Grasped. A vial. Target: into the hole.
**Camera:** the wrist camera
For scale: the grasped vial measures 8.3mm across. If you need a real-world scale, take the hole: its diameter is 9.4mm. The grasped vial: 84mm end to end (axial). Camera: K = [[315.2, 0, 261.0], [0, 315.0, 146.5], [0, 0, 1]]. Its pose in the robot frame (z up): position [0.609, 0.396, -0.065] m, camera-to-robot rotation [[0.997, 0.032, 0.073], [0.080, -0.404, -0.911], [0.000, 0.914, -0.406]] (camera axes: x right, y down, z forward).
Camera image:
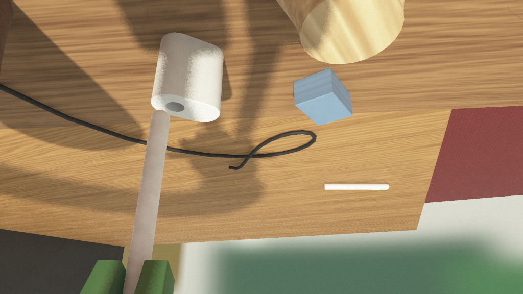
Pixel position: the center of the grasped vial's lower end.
[161, 111]

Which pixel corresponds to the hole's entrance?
[175, 107]

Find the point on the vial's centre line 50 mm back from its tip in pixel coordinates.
[145, 220]

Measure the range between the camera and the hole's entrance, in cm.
16.8 cm

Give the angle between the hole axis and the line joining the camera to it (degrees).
60 degrees

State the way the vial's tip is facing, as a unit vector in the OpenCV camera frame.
[0.00, -0.91, 0.41]

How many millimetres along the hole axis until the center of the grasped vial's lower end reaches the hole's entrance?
9.9 mm

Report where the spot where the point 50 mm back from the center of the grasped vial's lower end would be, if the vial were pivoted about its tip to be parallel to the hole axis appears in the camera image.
[145, 220]

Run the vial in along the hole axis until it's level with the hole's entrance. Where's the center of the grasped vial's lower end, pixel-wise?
[164, 93]

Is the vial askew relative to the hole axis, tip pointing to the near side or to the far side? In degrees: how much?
0 degrees

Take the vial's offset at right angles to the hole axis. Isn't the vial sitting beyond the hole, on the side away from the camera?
No

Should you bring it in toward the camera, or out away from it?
Out away from it

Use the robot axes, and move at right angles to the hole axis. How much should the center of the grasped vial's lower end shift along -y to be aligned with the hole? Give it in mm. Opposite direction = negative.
12.5

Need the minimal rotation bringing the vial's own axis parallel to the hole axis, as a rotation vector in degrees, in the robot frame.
[0, 0, 0]

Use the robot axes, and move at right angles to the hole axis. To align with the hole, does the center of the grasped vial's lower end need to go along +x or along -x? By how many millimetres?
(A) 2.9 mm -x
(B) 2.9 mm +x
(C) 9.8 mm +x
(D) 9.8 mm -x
B

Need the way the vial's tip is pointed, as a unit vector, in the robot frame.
[0.00, 0.00, -1.00]

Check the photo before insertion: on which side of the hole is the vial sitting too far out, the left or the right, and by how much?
The left, 5.9 mm
